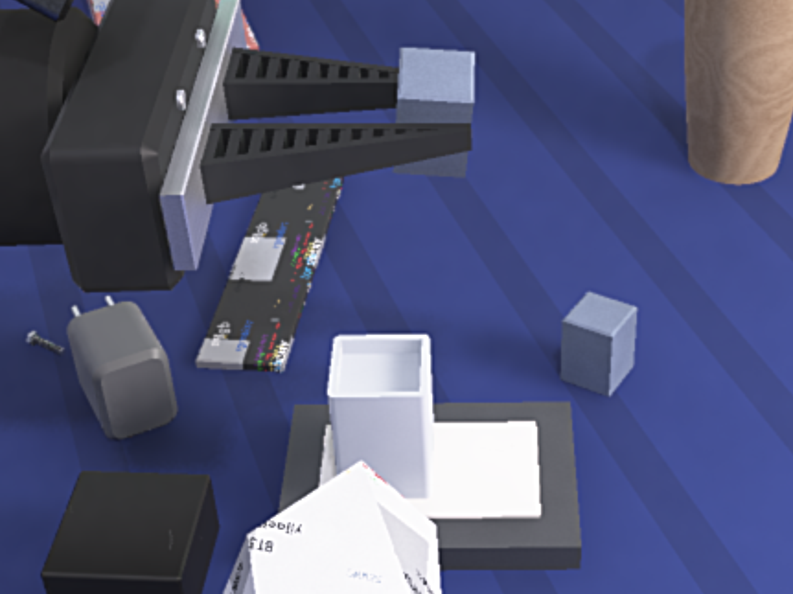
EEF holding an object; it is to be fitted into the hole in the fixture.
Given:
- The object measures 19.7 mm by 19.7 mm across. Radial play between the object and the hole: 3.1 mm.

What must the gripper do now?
Swing the object's rear end 5 deg left and 14 deg away from the camera, pivoting on its leading end. Shift the object 18.5 mm left. Then guide it straight in.

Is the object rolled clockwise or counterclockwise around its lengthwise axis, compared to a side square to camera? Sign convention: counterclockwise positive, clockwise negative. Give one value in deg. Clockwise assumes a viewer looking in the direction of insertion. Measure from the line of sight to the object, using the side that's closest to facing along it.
2
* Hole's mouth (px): [379, 365]
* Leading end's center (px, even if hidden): [430, 152]
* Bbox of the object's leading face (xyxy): [396, 127, 462, 177]
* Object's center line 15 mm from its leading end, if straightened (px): [428, 104]
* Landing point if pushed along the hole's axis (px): [438, 365]
